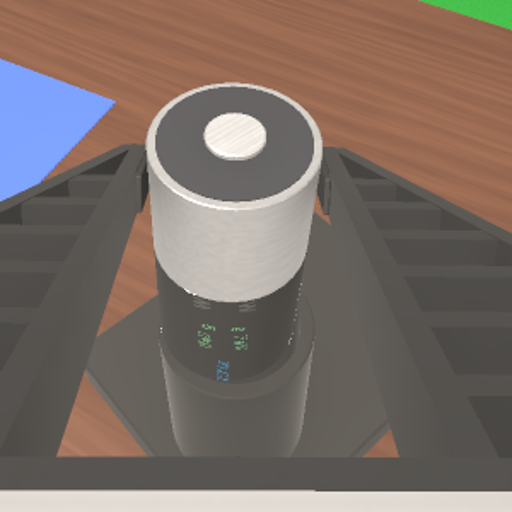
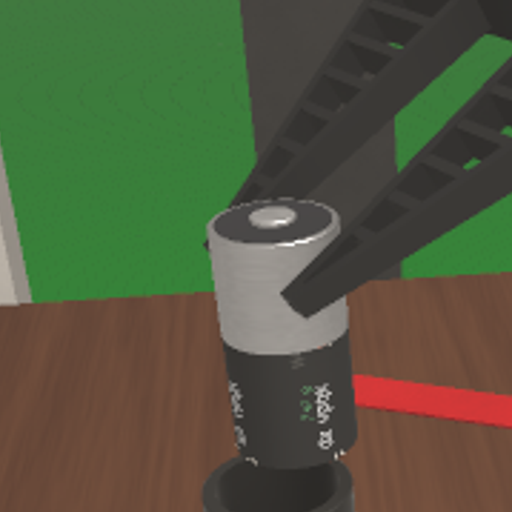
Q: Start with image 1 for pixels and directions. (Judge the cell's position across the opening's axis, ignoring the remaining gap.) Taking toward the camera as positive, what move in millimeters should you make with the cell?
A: -5.0 mm
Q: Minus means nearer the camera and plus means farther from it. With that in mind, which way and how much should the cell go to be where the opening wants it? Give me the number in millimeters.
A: +5.0 mm
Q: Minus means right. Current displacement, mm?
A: 1.9 mm
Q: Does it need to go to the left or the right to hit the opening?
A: right
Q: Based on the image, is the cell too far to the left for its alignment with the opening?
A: Yes
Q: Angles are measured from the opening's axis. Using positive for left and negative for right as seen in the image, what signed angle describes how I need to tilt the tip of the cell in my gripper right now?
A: -2°
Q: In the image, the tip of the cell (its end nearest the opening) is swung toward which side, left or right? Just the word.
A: left
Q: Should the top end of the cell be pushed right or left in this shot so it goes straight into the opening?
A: Left.
